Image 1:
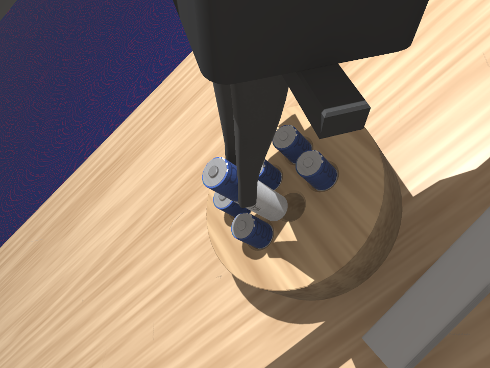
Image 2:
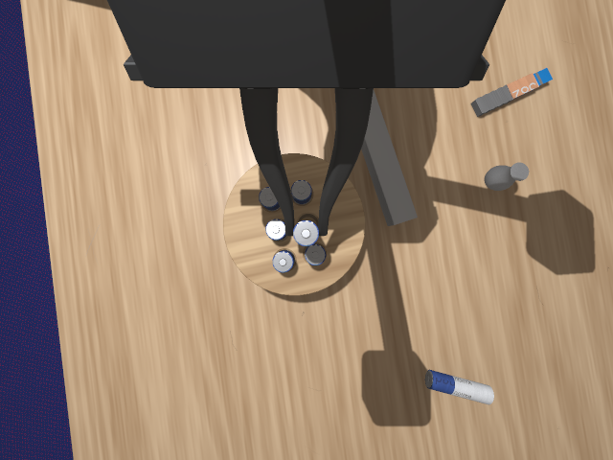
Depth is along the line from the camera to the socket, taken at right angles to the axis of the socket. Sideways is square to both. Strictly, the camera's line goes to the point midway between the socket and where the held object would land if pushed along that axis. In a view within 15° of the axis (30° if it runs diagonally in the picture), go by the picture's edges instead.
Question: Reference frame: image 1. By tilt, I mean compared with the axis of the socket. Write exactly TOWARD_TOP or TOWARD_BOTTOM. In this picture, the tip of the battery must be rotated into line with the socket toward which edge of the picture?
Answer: TOWARD_BOTTOM
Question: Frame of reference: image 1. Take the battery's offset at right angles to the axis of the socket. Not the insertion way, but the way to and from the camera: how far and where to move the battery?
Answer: 3 mm closer to the camera
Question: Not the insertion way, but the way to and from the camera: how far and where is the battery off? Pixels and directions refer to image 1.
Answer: 3 mm too far from the camera
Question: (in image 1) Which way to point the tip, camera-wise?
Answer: Away from the camera.
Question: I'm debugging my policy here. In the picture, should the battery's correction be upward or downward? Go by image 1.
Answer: Upward
